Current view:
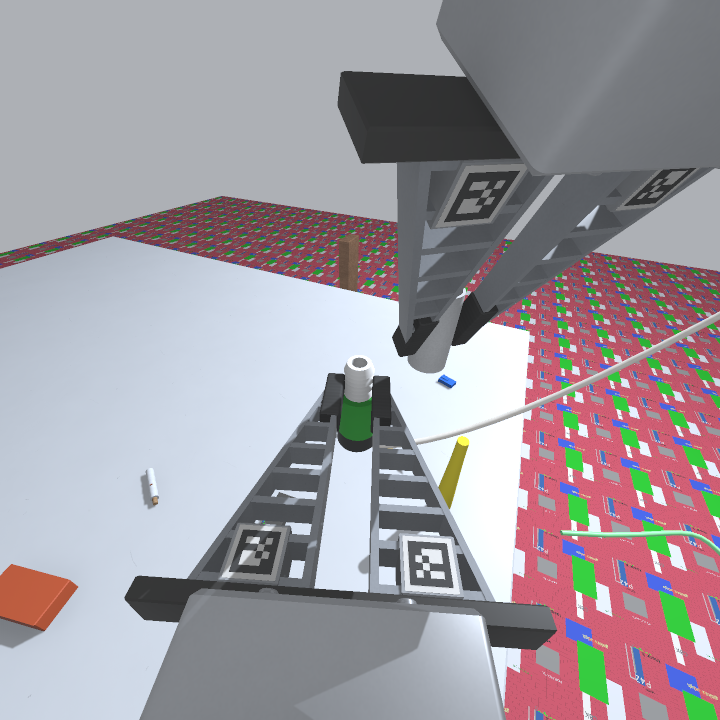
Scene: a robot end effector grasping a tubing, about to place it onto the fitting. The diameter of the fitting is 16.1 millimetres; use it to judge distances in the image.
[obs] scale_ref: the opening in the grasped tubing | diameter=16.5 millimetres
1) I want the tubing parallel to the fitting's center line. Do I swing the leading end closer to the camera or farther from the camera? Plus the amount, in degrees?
1 degree farther
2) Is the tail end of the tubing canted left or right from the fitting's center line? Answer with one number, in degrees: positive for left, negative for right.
-2
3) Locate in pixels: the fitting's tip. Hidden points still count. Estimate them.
[359, 362]
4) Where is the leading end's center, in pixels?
[426, 361]
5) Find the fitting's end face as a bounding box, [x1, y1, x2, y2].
[347, 354, 371, 370]
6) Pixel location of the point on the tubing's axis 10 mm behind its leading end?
[429, 345]
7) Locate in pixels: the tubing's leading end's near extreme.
[426, 373]
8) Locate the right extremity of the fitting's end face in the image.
[371, 364]
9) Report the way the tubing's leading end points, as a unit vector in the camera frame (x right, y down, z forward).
[-0.06, 0.77, 0.63]
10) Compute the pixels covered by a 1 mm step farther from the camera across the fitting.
1.3
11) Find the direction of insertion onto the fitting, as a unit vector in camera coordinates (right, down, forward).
[-0.03, 0.77, 0.64]
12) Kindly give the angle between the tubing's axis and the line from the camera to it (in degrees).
52
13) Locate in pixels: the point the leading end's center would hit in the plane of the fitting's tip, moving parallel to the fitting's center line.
[425, 365]
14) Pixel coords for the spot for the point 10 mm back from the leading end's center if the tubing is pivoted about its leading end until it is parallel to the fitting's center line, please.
[429, 345]
